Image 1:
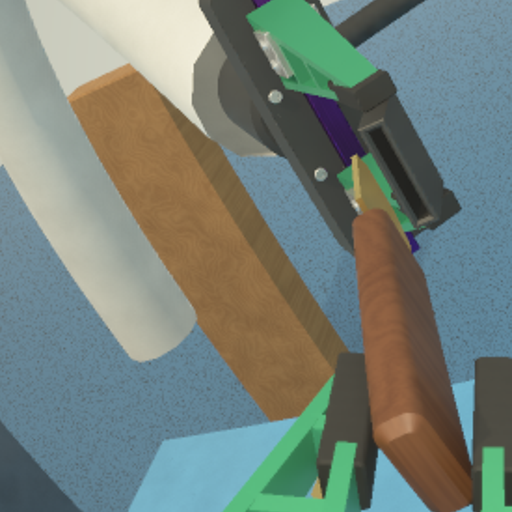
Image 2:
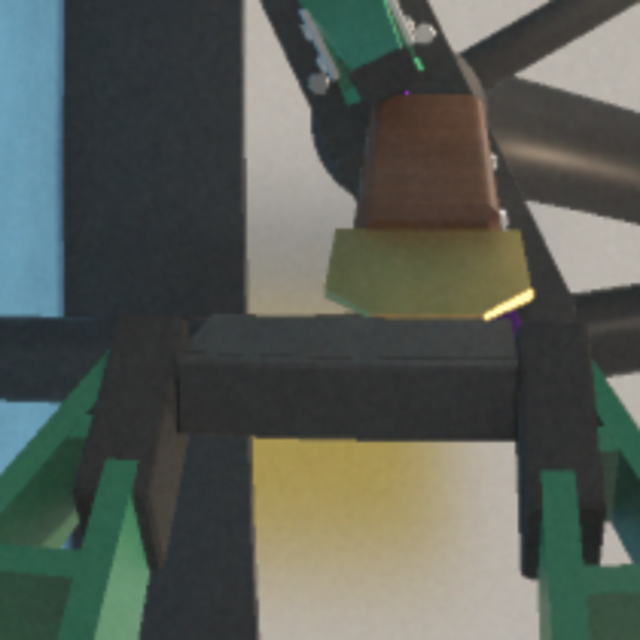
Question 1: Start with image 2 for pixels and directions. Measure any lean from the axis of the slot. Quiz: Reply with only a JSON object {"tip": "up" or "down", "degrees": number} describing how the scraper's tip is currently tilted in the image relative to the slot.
{"tip": "down", "degrees": 11}
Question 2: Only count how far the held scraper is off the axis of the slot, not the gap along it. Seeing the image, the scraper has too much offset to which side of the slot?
The right
